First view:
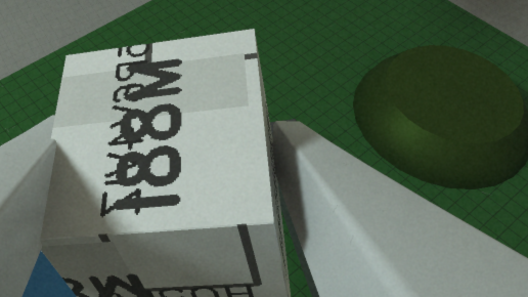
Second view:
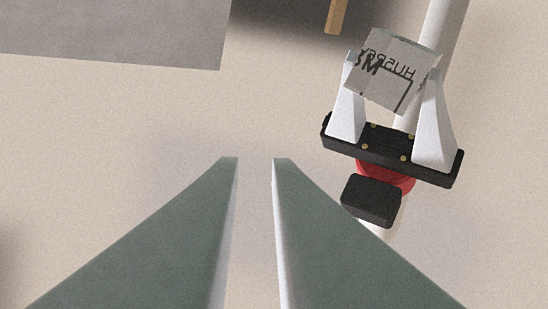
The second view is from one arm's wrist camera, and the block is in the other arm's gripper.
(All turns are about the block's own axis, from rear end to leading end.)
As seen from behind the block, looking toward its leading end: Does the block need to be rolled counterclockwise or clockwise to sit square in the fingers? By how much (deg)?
Clockwise, 13°
